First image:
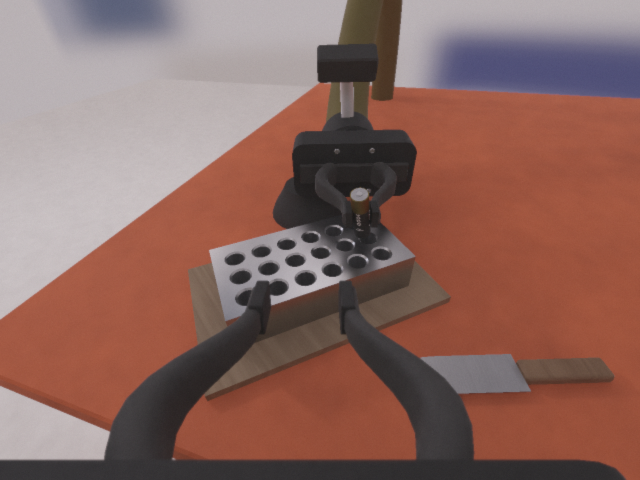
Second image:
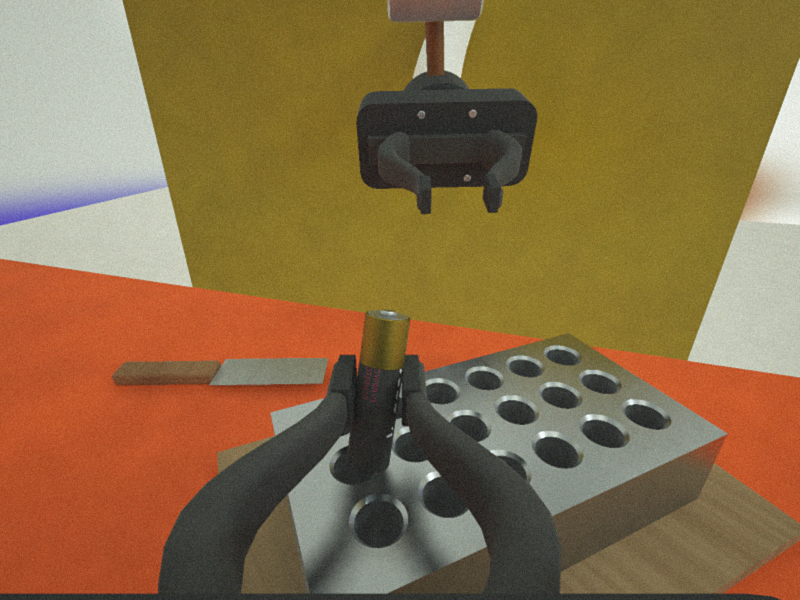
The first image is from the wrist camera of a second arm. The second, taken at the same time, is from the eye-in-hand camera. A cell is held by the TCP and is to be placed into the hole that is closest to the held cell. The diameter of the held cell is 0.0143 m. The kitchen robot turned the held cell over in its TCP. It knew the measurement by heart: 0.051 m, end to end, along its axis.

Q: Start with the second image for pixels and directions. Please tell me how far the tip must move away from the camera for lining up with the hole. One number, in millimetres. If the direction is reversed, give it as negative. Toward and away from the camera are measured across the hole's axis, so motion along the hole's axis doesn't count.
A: +3.8
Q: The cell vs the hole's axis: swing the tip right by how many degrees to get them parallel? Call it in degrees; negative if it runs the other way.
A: +10
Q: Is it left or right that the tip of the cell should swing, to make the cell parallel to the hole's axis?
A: right
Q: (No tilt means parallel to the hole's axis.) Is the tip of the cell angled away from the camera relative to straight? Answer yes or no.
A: no
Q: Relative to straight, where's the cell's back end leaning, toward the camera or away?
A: It's leaning away from the camera.
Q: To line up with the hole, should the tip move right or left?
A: left
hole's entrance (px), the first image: (367, 237)
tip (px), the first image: (362, 232)
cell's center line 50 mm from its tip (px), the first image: (359, 194)
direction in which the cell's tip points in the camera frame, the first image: [0.16, 0.54, 0.82]
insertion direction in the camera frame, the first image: [0.02, 0.78, 0.63]
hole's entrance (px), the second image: (355, 463)
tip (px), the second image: (367, 461)
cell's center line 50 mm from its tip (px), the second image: (388, 314)
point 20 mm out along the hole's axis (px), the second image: (352, 418)
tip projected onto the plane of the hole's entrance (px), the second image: (368, 470)
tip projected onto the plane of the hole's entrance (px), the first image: (362, 235)
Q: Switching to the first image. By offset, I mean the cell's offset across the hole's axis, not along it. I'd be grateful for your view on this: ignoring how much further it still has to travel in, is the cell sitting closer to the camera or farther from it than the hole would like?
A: farther
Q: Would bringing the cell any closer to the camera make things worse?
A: No
